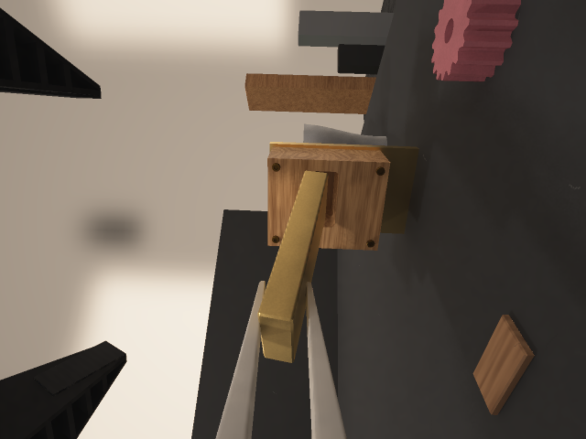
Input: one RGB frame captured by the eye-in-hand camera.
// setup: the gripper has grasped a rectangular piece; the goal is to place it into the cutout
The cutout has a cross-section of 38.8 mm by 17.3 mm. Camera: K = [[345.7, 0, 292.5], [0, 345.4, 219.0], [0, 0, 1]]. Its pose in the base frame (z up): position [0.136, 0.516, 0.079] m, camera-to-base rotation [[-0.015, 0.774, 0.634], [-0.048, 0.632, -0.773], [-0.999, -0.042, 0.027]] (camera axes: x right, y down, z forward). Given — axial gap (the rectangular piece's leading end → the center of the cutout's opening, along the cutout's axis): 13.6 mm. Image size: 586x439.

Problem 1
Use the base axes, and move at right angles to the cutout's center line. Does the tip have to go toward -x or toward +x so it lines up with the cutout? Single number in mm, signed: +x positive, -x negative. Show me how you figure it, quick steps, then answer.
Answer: Move to the right ≈ 4.7 mm, along [-0.13, -0.03, -0.99]
Move away from the viewer ≈ 9.0 mm, along [0.96, 0.26, -0.13]
x: 4.7 × -0.13 + 9.0 × 0.96 = 8.0 mm
So: 8.0
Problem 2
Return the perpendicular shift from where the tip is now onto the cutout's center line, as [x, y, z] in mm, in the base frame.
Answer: [8.0, 2.1, -5.8]
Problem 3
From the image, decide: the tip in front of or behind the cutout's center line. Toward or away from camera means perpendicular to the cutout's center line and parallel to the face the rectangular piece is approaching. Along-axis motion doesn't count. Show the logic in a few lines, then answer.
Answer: Tip at [315, 195], cutout at [323, 200]
Gap along the axis ≈ 13.6 mm
Pushed straight in, it lands at [315, 187]
Its miss has a component of 13.0 px toward the viewer
Scale that way ≈ 1.45 px/mm
Offset = 13.0 / 1.45 = 9.0 mm
So: In front
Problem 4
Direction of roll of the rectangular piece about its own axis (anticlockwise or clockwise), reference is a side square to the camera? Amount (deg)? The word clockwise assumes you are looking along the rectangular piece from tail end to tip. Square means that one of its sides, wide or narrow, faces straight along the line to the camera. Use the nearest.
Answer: Anticlockwise, 10°
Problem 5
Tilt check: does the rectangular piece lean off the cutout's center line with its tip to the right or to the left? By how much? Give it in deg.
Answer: Right, 12°
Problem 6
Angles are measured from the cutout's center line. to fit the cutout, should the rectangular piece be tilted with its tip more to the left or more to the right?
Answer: left
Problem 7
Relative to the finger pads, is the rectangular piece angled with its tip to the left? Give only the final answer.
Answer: No
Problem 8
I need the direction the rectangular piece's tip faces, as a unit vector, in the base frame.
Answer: [-0.06, -0.98, -0.16]
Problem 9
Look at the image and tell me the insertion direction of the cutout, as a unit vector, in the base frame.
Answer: [0.26, -0.97, 0.00]
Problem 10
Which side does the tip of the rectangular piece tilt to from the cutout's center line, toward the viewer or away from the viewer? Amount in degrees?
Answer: Toward, 17°
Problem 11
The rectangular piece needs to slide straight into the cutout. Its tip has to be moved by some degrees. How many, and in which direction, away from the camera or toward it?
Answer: 17 degrees, away from the camera.
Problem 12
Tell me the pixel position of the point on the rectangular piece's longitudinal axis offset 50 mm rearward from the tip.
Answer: [299, 255]
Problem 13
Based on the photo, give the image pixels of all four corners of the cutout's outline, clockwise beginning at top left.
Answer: [311, 170], [339, 172], [334, 227], [308, 226]
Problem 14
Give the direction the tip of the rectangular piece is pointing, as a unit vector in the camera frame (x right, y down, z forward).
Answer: [0.21, -0.66, 0.72]
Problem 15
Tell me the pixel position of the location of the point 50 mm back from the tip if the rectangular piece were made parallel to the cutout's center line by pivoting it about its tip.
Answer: [317, 231]
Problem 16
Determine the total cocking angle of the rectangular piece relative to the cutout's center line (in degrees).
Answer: 21°
